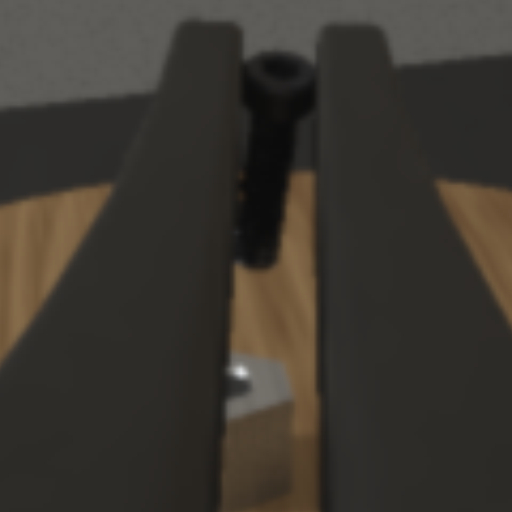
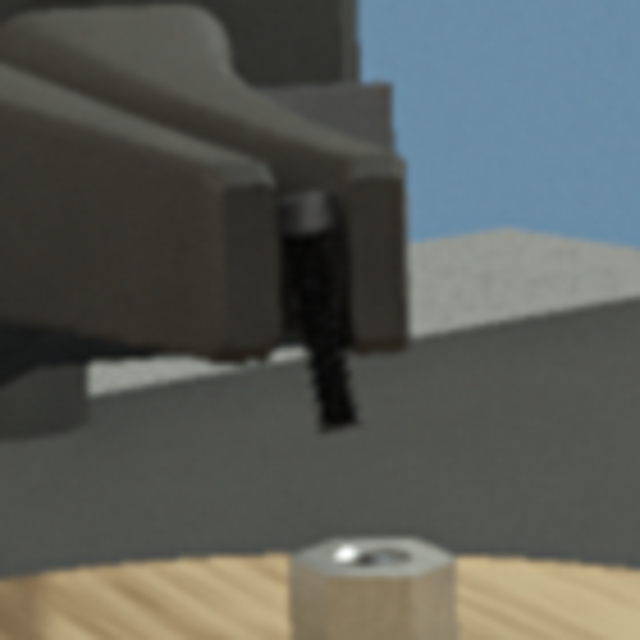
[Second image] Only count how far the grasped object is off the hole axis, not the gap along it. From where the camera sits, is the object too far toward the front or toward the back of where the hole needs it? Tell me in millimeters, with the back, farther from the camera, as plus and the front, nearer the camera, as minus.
-1.7 mm
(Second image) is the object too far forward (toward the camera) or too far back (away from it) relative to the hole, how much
too far forward, 1.7 mm
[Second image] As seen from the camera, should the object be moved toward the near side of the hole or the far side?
far
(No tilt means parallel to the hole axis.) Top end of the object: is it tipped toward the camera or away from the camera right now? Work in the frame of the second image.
away
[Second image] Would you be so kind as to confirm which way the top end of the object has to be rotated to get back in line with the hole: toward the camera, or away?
Toward
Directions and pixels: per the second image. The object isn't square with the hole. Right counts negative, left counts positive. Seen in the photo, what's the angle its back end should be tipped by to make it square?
-10°
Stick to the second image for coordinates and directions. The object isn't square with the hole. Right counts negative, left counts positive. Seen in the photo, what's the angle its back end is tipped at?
10°
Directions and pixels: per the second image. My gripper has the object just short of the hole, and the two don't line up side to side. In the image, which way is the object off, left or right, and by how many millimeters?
Left, 2.4 mm
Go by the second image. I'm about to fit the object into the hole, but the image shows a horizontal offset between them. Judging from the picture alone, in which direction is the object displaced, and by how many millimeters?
Left, 2.4 mm.
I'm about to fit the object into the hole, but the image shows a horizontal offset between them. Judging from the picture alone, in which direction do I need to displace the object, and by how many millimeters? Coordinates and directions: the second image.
Right, 2.4 mm.
